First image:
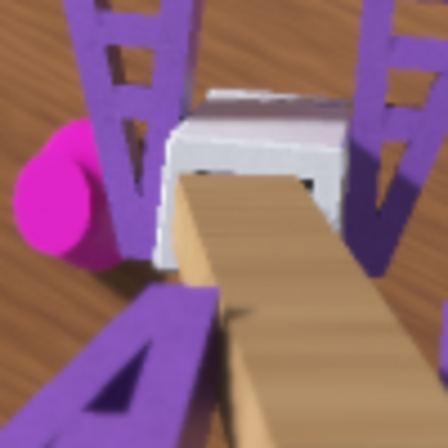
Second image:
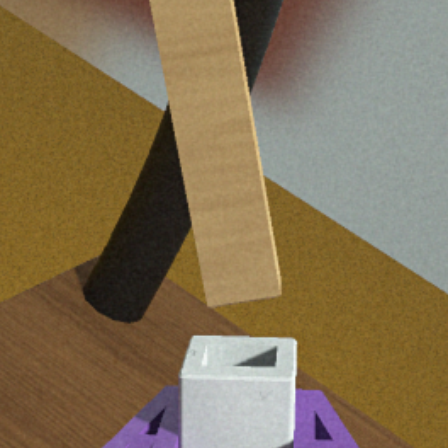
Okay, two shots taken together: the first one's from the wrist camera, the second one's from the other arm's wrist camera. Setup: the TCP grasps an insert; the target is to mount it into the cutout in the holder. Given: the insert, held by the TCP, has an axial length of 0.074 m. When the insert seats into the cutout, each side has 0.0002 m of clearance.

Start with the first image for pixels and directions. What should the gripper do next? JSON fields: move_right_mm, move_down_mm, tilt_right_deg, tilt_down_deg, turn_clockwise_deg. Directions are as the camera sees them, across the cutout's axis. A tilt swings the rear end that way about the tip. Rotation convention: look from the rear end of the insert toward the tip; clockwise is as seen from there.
{"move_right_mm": 0.6, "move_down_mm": 2.0, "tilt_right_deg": -11, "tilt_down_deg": -1, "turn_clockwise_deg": 2}
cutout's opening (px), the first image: x=251, y=210
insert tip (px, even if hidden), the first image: x=234, y=207
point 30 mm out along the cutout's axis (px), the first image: x=219, y=279
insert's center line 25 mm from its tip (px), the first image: x=265, y=274
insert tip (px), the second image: x=245, y=295
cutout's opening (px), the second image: x=240, y=355
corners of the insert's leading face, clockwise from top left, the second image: x=214, y=293, x=278, y=283, x=278, y=297, x=211, y=307
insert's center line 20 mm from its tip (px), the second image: x=222, y=165
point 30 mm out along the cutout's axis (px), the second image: x=243, y=165
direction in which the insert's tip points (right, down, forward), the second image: [0.15, 0.97, 0.16]
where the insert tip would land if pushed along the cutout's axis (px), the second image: x=244, y=362
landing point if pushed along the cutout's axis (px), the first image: x=244, y=187
